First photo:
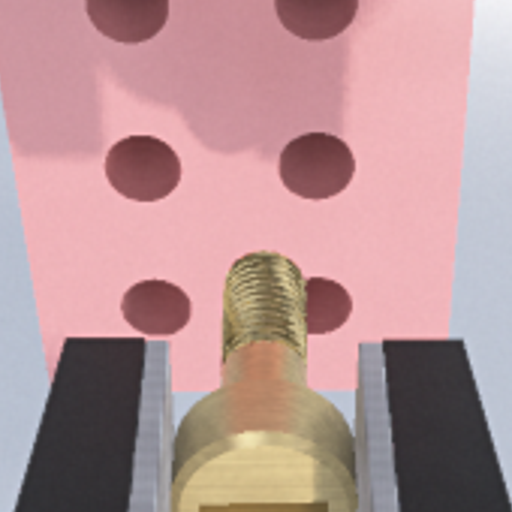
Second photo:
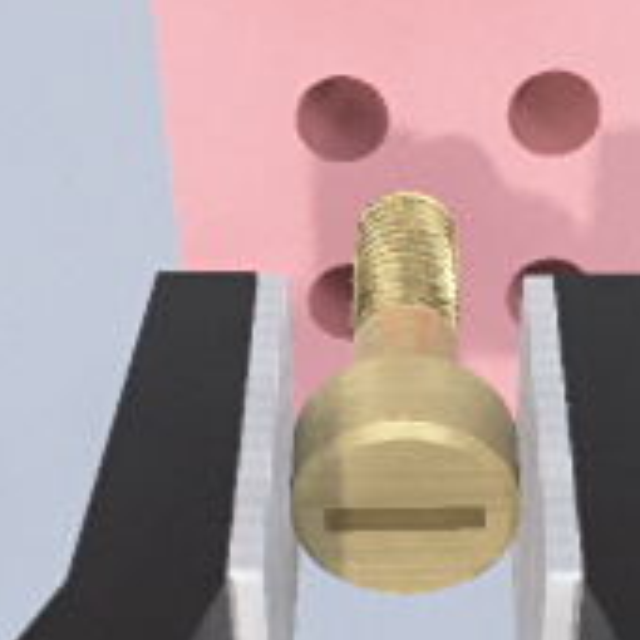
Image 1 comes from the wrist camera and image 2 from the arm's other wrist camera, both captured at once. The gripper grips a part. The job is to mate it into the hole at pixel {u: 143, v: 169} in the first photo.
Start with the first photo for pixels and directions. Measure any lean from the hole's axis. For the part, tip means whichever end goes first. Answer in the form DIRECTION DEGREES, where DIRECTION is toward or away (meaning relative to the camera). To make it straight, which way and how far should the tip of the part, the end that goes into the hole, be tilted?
toward 4
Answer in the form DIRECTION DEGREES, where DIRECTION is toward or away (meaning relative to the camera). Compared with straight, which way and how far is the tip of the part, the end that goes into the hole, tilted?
away 4
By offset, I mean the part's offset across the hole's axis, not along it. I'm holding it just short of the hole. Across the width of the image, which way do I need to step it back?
To the left.
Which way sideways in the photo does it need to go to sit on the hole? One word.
left
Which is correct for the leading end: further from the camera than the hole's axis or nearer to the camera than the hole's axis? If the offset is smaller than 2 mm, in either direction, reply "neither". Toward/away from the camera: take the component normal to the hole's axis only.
neither
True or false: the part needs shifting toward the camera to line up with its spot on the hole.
False
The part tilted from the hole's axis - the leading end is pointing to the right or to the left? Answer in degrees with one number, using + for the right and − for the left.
0
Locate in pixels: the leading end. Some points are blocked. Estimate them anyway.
[264, 283]
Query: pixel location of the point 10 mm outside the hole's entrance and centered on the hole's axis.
[136, 223]
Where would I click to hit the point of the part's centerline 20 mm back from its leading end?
[264, 409]
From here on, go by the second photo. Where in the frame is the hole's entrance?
[554, 114]
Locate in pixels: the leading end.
[405, 232]
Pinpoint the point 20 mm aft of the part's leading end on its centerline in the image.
[405, 389]
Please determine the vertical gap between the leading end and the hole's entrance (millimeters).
20.3 mm
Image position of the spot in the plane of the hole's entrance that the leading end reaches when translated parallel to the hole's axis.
[403, 117]
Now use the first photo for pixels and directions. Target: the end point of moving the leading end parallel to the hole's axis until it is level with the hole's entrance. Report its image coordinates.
[266, 168]
